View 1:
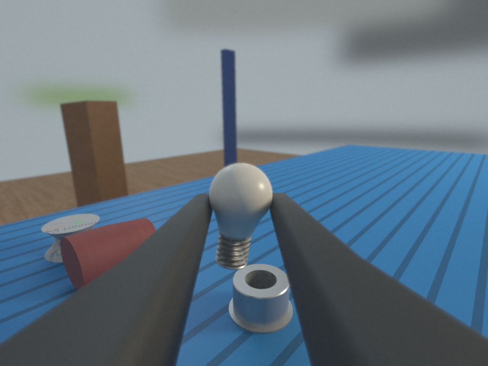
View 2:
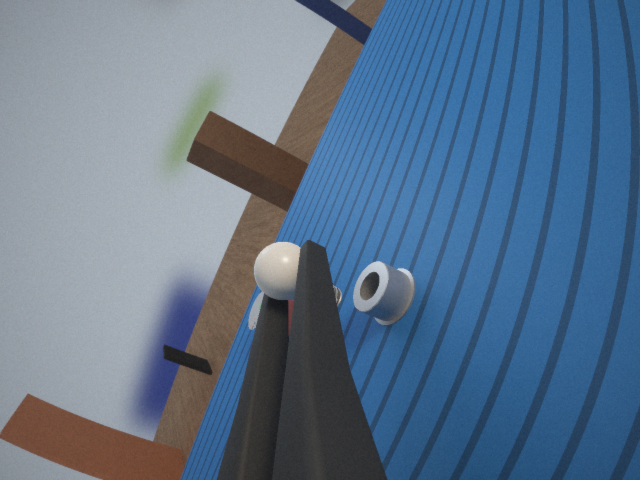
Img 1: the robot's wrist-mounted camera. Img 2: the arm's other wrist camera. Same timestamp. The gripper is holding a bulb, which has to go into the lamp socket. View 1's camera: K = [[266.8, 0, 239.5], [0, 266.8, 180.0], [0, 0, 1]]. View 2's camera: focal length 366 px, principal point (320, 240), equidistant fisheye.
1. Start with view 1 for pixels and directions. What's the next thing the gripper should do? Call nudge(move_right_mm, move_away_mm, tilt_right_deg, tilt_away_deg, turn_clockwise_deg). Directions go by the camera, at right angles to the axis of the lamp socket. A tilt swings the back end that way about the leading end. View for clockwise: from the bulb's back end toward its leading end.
nudge(12.9, 6.6, -9, -3, 0)
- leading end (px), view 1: (231, 262)
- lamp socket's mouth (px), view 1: (260, 278)
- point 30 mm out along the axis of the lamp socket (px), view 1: (261, 217)
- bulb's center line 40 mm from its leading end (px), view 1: (244, 169)
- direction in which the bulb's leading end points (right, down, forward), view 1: [-0.14, 0.97, 0.20]
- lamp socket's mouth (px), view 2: (369, 285)
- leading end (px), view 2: (332, 301)
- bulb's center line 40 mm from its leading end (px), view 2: (264, 258)
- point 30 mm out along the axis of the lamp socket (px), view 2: (317, 261)
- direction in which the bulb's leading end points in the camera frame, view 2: [0.73, 0.53, 0.43]
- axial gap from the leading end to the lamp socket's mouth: 12.7 mm
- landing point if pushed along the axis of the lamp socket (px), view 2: (353, 310)
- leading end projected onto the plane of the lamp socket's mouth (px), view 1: (231, 288)
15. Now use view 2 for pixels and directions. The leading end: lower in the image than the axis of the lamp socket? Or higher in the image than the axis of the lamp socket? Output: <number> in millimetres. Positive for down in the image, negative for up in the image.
13.9
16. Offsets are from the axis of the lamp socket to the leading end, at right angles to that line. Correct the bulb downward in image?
No
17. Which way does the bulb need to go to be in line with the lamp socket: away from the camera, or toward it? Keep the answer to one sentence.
It needs to go toward the camera.
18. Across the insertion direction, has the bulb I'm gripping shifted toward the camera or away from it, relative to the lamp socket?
It has shifted away from the camera.
